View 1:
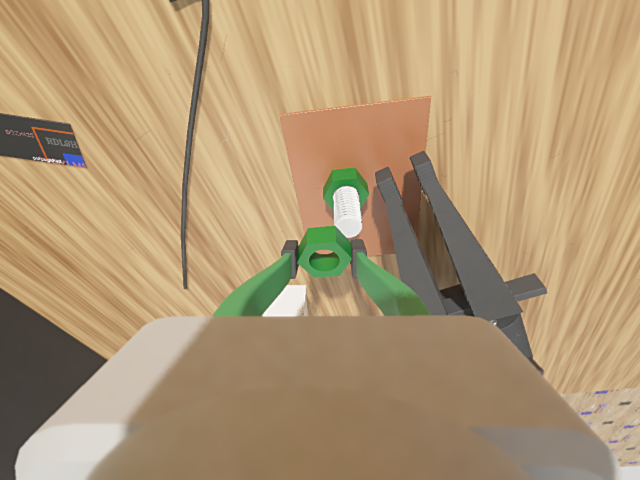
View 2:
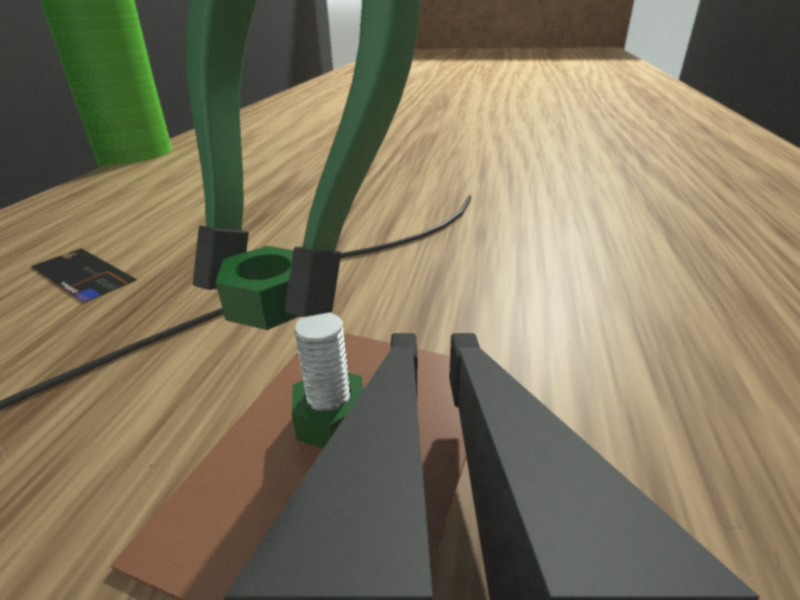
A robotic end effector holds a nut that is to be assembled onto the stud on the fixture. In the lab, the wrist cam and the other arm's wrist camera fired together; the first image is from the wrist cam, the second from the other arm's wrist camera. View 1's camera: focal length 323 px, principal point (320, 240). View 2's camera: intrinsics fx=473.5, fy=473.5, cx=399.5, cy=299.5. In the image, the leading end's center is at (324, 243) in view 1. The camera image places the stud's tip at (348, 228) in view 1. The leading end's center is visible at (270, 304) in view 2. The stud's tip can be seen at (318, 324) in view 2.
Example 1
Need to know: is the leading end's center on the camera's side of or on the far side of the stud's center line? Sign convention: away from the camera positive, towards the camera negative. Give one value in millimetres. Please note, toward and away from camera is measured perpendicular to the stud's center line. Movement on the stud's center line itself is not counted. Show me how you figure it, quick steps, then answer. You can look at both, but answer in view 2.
View 2: leading end at (270, 304), stud at (318, 324)
View 1: leading end at (324, 243), stud at (348, 228)
Let g be the gap along the axis, d the offset away from view 2's camera, and s the offset to the right in view 2
s ≈ -13.6 mm
In view 2 it looks 8.7 mm out along the axis: 0.82 g + 0.57 d + 0.03 s = 8.7
In view 1 it looks 7.6 mm out along the axis: 0.65 g - 0.6 d - 0.46 s = 7.6
Solving: g = 7.2 mm, d = 5.6 mm
=> 5.6
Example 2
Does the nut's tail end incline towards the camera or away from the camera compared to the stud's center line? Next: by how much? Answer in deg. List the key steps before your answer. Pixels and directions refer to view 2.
If it were straight, the nut would be seen about 58° from end-on
It's seen about 59° from end-on
Its tail end leans 59 - 58 = 1° away from the camera, so its leading end points towards the camera
=> 1° away
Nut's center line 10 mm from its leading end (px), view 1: (324, 256)
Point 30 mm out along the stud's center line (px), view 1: (351, 267)
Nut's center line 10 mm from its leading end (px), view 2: (265, 276)
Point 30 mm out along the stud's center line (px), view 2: (305, 240)
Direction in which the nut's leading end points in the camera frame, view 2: [0.01, 0.84, 0.54]
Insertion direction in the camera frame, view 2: [0.02, 0.84, 0.54]
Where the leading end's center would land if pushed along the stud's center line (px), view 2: (274, 322)
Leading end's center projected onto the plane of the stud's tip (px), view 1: (324, 235)
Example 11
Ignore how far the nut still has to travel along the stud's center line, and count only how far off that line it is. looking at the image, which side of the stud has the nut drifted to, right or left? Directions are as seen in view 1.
left
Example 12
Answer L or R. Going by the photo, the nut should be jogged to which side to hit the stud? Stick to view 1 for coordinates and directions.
R
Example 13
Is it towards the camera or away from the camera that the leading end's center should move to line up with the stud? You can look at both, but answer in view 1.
Towards
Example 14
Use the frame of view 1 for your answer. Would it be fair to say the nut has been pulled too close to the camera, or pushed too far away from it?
pushed
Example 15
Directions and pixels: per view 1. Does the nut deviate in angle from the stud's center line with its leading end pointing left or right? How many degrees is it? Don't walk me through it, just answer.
0°
